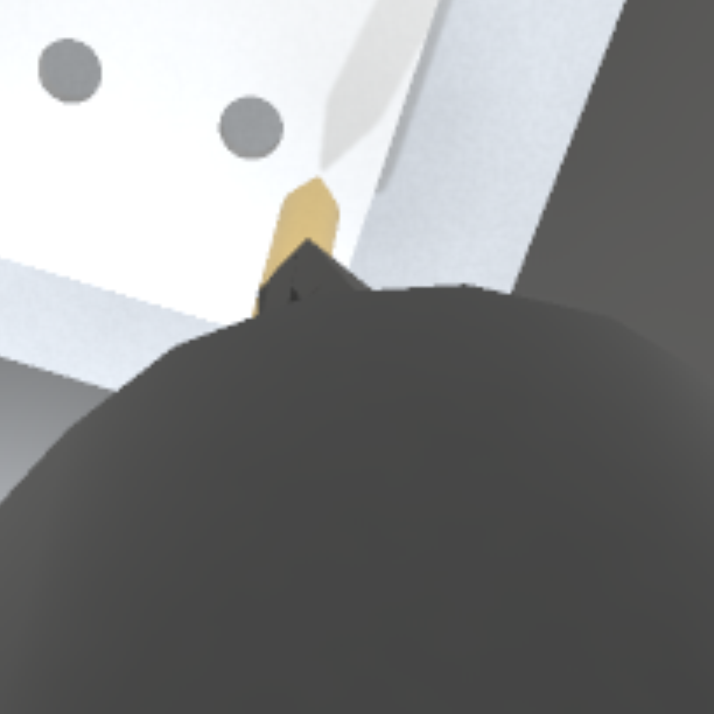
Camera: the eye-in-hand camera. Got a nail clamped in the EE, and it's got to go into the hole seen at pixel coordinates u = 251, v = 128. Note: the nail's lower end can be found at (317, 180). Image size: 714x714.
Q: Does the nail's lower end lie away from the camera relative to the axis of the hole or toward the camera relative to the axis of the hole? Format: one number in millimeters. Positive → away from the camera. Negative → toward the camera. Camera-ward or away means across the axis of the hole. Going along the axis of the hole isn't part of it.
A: 3
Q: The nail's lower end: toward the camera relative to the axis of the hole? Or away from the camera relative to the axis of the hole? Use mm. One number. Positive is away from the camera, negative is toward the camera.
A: 3
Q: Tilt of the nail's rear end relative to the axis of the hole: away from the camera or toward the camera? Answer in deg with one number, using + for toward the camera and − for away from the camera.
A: -6
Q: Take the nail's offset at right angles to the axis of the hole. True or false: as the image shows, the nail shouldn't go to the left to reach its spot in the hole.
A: False
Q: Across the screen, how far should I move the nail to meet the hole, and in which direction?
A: 7 mm to the left
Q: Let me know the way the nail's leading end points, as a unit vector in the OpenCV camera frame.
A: [0.11, -0.52, 0.85]
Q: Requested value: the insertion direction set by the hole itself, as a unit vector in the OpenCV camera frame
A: [0.08, -0.44, 0.90]
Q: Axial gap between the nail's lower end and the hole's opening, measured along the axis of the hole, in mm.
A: 1 mm
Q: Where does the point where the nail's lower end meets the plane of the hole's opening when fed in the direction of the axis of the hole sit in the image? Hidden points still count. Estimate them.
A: (318, 176)
